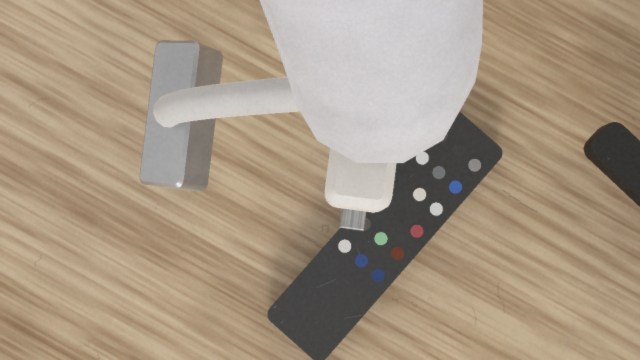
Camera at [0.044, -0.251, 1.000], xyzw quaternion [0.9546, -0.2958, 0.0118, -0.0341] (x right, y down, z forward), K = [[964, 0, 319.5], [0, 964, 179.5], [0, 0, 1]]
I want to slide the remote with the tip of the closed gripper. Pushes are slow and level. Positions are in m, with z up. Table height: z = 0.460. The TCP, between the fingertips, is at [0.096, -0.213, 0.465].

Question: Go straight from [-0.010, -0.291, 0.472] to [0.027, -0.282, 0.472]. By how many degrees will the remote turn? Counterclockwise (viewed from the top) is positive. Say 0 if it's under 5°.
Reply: 0
